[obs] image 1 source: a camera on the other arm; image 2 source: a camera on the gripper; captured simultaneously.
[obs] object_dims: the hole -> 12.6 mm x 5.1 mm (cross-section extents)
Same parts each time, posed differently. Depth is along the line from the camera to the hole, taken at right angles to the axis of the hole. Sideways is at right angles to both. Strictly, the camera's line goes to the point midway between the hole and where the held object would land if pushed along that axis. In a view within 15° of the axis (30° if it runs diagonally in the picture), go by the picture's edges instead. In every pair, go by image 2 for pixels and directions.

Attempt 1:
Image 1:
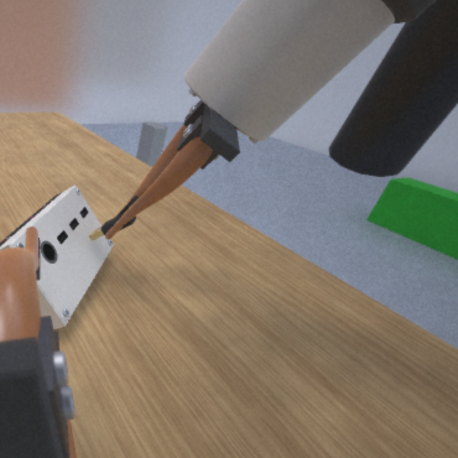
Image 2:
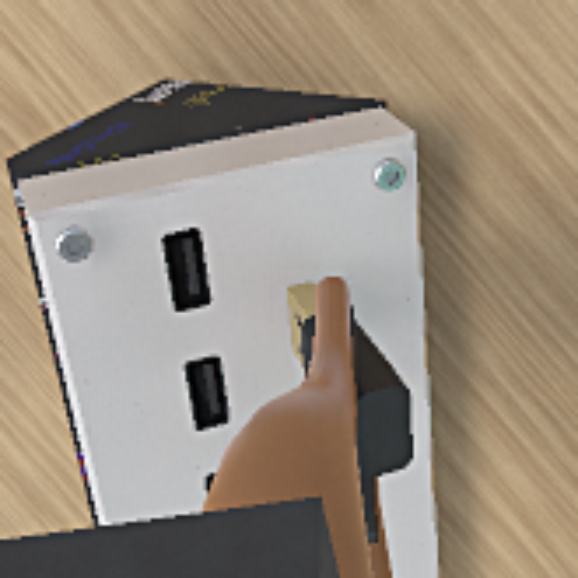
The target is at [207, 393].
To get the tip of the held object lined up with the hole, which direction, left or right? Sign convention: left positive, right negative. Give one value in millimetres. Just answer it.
19.3

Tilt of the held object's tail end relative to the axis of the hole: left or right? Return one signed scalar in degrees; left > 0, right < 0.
0

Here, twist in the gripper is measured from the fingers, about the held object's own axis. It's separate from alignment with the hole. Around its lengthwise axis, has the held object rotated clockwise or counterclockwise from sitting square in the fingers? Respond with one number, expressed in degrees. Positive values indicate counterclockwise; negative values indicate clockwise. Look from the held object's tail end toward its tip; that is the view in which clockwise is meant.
-7

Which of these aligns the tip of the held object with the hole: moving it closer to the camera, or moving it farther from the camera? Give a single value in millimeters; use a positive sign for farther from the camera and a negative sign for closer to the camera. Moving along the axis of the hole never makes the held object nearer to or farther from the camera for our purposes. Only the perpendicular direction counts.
4.9
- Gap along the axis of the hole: 1.8 mm

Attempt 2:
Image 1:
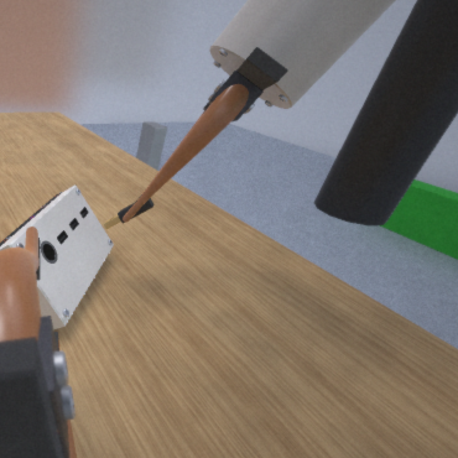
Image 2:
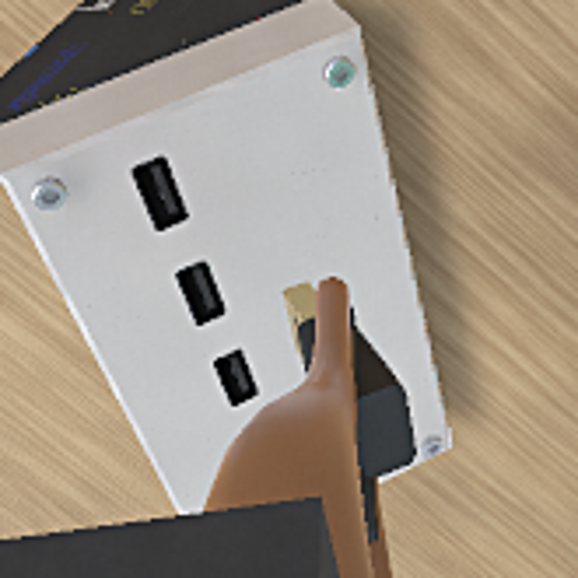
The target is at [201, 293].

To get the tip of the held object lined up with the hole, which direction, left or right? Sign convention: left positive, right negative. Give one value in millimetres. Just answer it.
12.7

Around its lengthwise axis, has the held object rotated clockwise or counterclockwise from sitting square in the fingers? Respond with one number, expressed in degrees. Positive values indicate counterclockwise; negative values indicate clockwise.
0

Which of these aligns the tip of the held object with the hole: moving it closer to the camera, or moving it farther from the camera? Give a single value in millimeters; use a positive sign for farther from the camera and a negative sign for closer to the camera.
2.2
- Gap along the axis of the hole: 19.8 mm

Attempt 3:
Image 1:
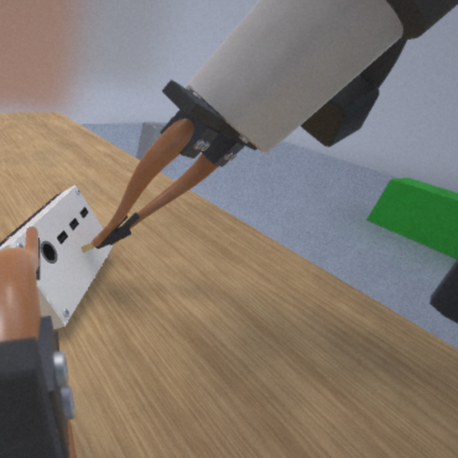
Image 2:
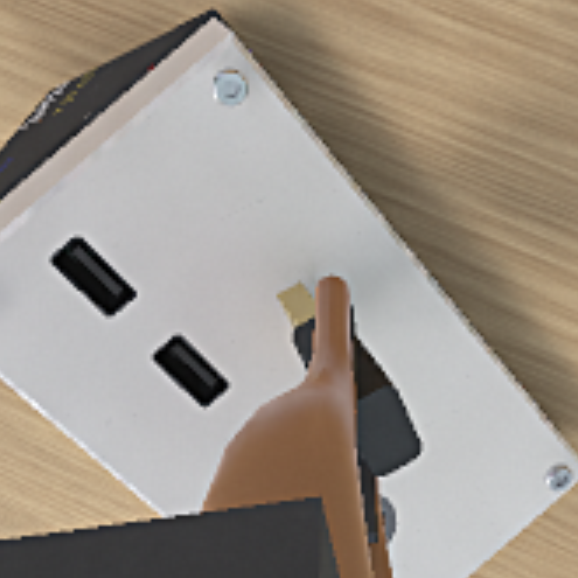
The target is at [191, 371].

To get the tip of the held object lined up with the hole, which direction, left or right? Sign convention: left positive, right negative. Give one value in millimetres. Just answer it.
19.6

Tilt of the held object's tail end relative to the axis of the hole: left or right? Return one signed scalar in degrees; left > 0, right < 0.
-1

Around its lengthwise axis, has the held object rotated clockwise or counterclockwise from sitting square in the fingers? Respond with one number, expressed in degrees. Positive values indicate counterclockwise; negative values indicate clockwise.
12
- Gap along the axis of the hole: 0.6 mm

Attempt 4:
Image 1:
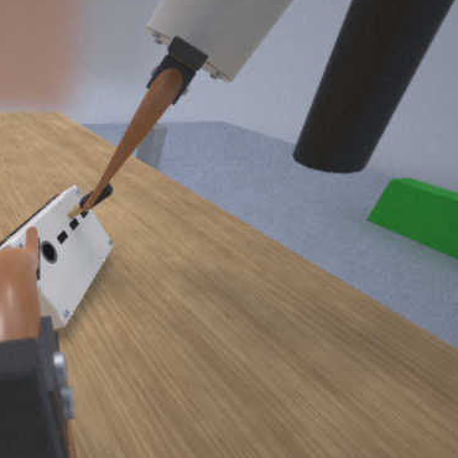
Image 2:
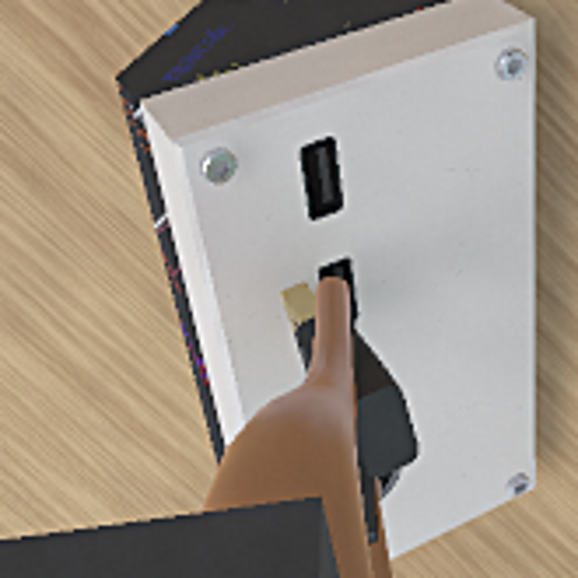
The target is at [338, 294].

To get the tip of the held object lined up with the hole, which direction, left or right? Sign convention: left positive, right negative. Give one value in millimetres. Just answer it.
-6.8

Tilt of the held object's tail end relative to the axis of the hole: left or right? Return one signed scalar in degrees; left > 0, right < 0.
1

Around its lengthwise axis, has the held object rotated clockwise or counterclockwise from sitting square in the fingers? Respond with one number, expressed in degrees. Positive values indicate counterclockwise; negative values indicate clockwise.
5
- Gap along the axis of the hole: 1.7 mm

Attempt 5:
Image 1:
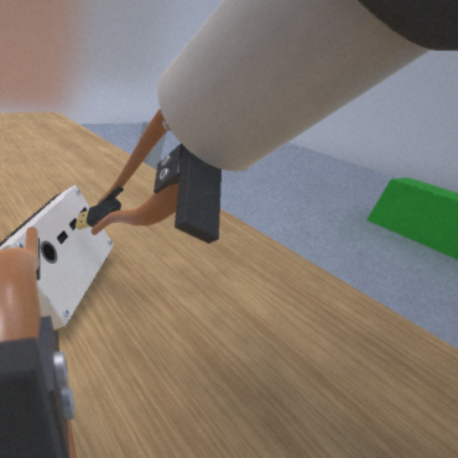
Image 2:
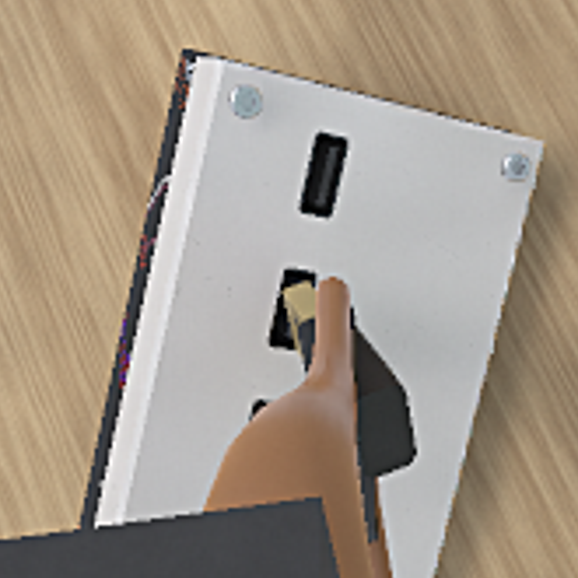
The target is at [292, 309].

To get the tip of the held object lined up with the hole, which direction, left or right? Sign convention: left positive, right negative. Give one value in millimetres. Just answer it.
0.2

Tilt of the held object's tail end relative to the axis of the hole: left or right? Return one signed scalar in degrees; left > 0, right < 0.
-1

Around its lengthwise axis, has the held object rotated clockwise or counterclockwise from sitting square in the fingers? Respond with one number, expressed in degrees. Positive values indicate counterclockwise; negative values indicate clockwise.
0

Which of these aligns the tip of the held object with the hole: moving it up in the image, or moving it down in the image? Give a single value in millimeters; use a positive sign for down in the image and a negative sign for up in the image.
-0.2
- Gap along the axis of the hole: 4.3 mm
